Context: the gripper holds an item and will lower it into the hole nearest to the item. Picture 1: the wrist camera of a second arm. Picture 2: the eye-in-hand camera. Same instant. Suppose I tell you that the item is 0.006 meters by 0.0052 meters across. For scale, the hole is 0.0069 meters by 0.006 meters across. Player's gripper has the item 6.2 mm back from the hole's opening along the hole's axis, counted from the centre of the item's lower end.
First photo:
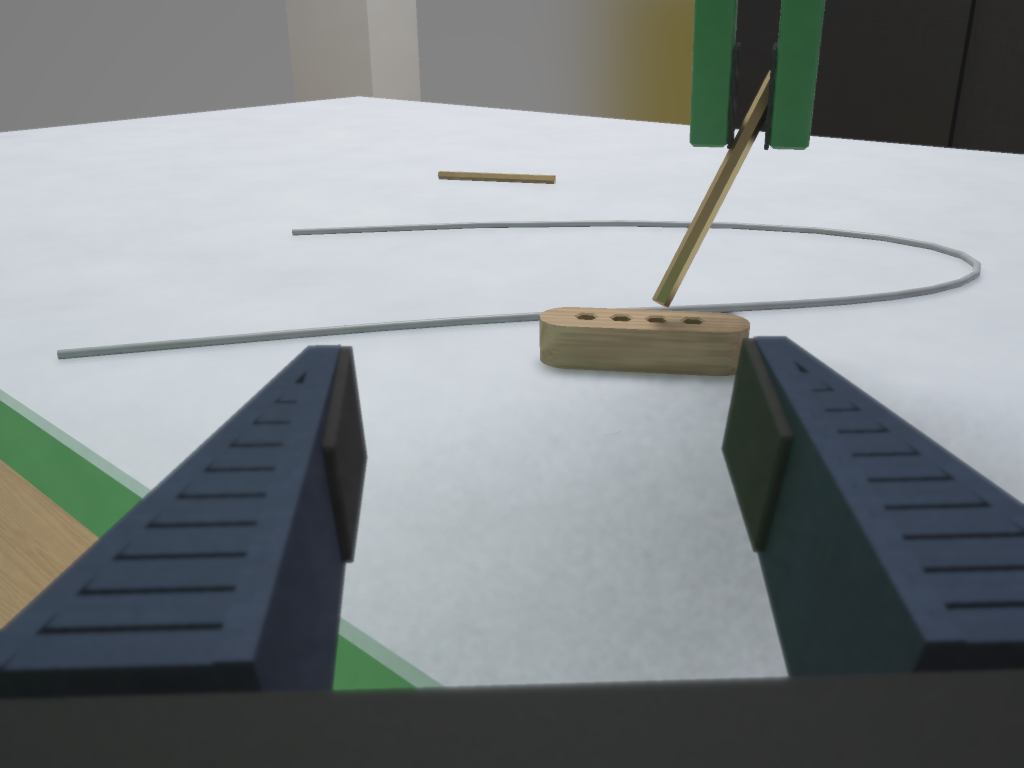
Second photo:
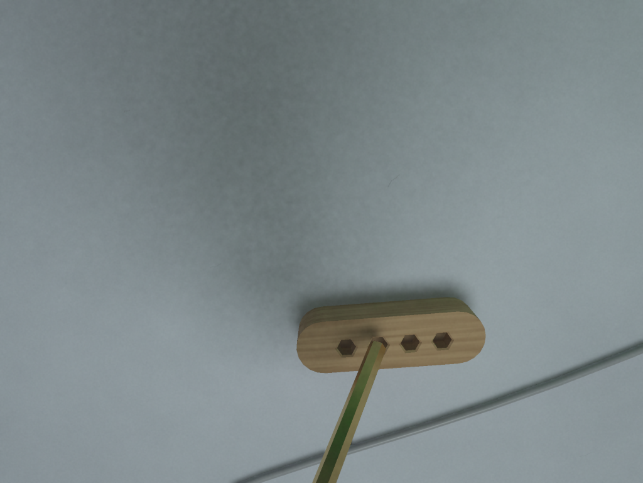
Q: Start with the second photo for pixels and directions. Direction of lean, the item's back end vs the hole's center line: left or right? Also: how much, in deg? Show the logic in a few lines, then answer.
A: Tip at [377, 345]
30 mm back along its center line: [348, 421]
If it were straight, that would be at [390, 394]
The difference has a component of 48.4 px left
At about 3.46 px/mm, that's 48.4 / 3.46 = 14.0 mm
Its back end leans asin(14.0 / 30) = 28° that way, so its tip points right
=> 28° left

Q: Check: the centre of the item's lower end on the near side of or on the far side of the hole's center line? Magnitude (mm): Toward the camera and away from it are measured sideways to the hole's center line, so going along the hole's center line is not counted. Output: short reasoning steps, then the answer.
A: The second photo: tip at [377, 345], hole at [378, 345]
The first photo: tip at [660, 303], hole at [656, 319]
Let g be the gap along the axis, d the offset away from the second photo's camera, and s the offset to the right in the second photo
s ≈ -0.2 mm
In the second photo it looks 0.0 mm out along the axis: 0.45 g + 0.89 d = 0.0
In the first photo it looks 4.9 mm out along the axis: 0.95 g + 0.31 d - 0.06 s = 4.9
Solving: g = 6.2 mm, d = -3.1 mm
=> 3.1 mm to the near side

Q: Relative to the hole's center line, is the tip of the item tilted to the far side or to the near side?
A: near side
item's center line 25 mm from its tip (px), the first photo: [696, 233]
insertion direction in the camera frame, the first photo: [0.01, 0.92, 0.39]
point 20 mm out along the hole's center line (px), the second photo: [385, 374]
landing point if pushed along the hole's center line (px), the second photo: [375, 338]
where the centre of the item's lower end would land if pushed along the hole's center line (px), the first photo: [659, 322]

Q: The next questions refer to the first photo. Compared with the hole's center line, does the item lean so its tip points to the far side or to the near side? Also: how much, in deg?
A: 23° to the near side

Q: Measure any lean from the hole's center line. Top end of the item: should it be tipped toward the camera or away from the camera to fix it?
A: toward

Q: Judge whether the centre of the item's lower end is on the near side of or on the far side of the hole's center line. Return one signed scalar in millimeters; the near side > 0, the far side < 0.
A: +3.1

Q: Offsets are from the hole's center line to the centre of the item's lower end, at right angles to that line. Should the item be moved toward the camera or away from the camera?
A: away from the camera
